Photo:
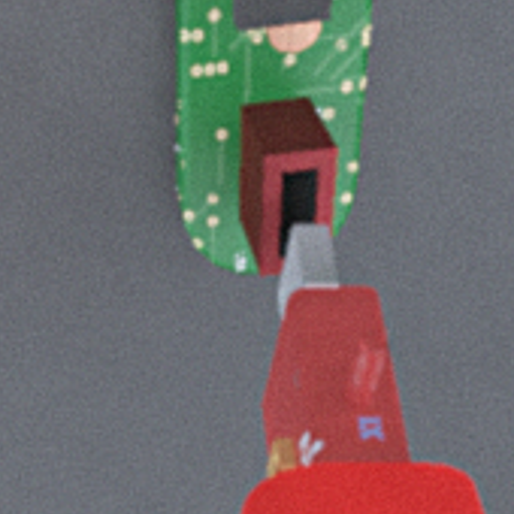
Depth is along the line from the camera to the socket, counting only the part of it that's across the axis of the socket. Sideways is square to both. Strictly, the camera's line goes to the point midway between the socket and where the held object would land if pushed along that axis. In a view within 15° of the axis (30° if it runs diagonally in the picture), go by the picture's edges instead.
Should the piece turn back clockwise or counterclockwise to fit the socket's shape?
counterclockwise

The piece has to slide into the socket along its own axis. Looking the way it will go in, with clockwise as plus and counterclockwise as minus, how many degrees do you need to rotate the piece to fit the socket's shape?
-5.2°

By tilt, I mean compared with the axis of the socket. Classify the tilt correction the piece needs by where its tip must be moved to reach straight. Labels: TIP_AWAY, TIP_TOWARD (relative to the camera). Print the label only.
TIP_AWAY

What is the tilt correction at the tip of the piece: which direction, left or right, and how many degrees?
Left, 9.8°

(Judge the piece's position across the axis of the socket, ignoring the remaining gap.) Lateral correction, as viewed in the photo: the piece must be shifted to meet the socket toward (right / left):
Right

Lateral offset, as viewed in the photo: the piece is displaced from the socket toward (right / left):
Left

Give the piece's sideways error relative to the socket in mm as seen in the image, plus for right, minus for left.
-2 mm

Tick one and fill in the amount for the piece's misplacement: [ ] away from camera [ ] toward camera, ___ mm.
Away from camera, 2 mm

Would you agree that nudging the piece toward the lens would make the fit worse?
No
